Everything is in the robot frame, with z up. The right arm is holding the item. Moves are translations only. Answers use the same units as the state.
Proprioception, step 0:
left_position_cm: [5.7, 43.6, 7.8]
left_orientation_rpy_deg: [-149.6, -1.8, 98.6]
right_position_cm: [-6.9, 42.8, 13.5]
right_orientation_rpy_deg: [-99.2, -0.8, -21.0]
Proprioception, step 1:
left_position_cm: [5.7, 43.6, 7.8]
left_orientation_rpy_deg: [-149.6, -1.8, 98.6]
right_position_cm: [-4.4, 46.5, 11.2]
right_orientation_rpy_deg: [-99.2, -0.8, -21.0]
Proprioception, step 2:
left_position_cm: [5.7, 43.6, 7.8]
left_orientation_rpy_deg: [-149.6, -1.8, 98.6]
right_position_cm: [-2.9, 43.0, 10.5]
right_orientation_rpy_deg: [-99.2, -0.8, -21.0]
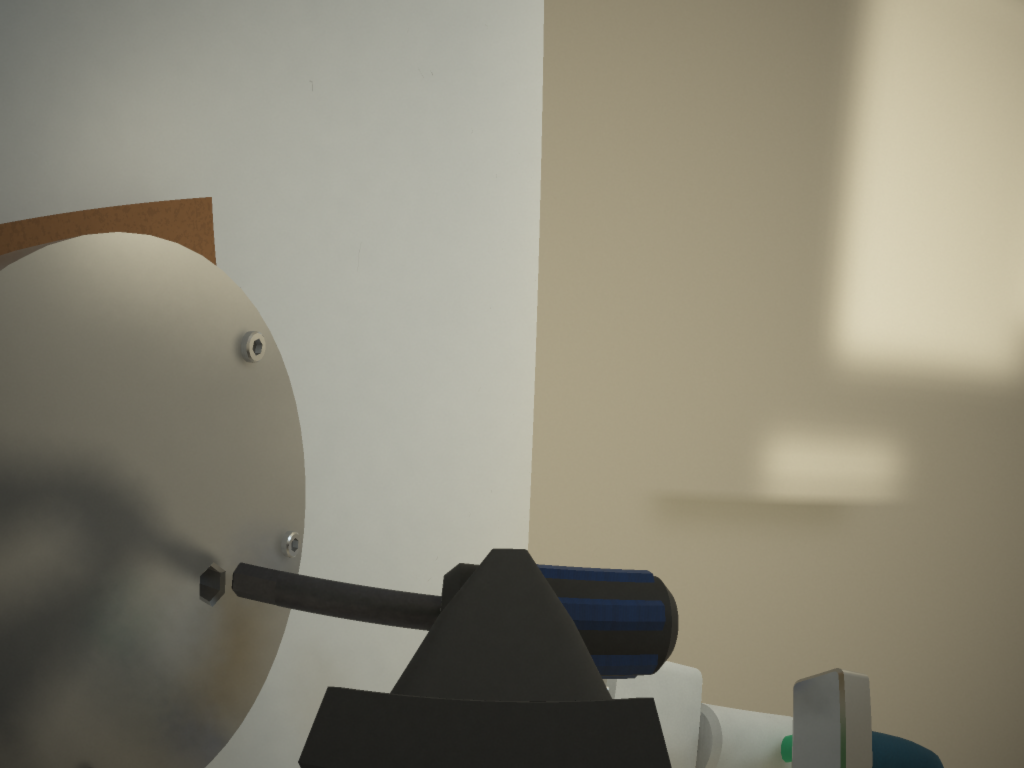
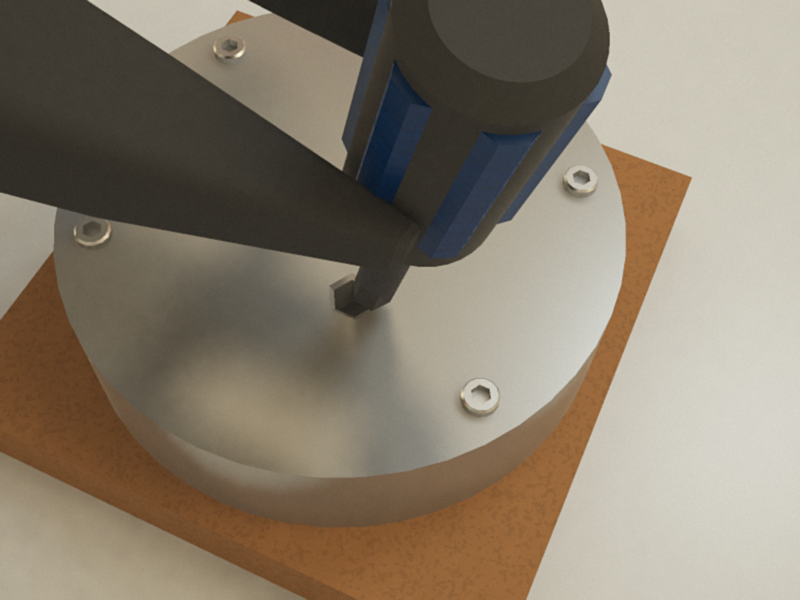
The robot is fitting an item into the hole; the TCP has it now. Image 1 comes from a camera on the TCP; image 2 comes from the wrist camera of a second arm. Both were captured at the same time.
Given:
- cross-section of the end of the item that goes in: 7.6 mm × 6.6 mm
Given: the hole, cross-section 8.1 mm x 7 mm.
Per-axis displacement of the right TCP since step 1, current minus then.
[1.5, -3.5, -0.7]
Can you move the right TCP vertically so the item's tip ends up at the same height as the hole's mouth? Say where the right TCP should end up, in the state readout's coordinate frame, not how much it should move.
[-2.9, 43.0, 10.1]
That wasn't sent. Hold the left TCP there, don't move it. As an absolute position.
[5.7, 43.6, 7.8]
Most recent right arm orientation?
[-99.2, -0.8, -21.0]
